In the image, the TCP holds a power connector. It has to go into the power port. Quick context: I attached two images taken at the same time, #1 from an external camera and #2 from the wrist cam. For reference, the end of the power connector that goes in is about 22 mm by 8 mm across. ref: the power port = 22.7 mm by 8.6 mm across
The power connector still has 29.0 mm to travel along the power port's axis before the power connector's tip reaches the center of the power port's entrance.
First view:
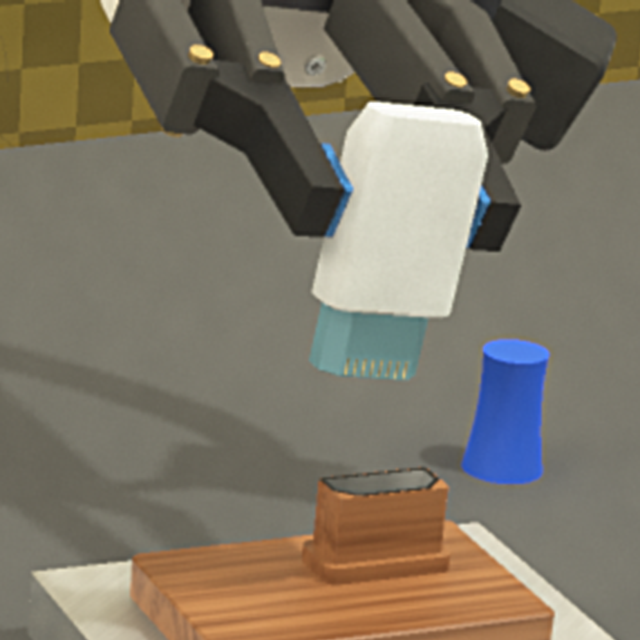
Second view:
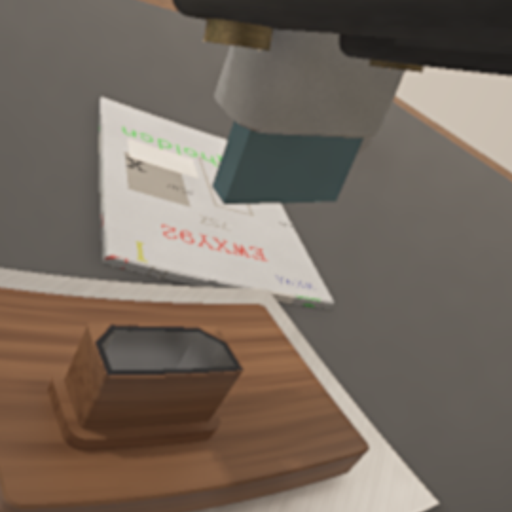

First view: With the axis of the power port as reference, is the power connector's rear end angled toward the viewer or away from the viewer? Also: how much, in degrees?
Away, 4°

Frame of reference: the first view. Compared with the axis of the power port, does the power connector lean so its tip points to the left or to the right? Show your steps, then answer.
Tip at (365, 371)
50 mm back along its center line: (420, 129)
If it were straight, that would be at (388, 129)
The difference has a component of 31.8 px to the right
At about 5.16 px/mm, that's 31.8 / 5.16 = 6.2 mm
Its rear end leans asin(6.2 / 50) = 7° that way, so its tip points to the left
Final answer: Left

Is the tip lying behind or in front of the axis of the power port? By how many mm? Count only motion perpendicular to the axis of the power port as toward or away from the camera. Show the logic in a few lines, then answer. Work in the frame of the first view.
The first view: tip at (365, 371), power port at (383, 482)
The second view: tip at (271, 190), power port at (167, 349)
Let g be the gap along the axis, d the offset away from the first view's camera, and s the offset to the right in the first view
s ≈ -6.0 mm
In the first view it looks 21.8 mm out along the axis: 0.92 g + 0.38 d = 21.8
In the second view it looks 31.1 mm out along the axis: 0.75 g - 0.64 d - 0.15 s = 31.1
Solving: g = 29.1 mm, d = -13.1 mm
Final answer: In front, 13.1 mm
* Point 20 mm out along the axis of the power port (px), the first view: (392, 393)
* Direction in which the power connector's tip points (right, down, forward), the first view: [-0.19, 0.89, 0.42]
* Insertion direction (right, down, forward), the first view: [-0.06, 0.87, 0.48]
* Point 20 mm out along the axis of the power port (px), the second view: (214, 262)
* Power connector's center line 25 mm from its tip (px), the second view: (324, 54)
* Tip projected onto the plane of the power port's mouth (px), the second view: (204, 314)
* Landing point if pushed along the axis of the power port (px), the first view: (352, 504)

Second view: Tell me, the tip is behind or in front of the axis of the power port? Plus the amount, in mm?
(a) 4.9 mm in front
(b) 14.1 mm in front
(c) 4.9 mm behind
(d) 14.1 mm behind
d

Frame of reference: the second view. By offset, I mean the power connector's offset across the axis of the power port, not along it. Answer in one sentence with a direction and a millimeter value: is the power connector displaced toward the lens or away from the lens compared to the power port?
It is displaced 14.1 mm away from the lens.
